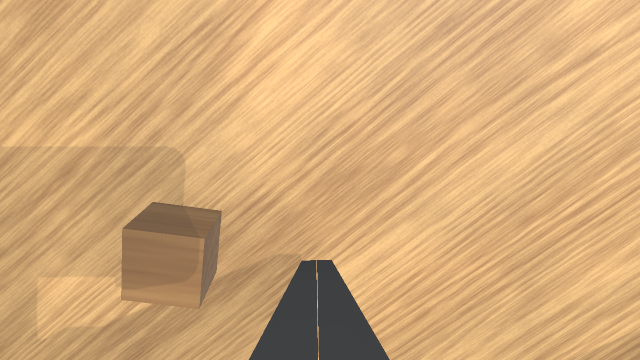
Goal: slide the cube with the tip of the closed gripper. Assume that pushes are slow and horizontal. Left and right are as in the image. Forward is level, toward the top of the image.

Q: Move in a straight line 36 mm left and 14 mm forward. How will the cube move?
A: It slides, and turns counterclockwise by about 15° (seen from above).

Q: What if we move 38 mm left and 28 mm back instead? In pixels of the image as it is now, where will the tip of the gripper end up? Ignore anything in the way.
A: (204, 354)

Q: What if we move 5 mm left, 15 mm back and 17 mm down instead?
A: (303, 291)

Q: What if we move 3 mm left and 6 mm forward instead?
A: (305, 262)
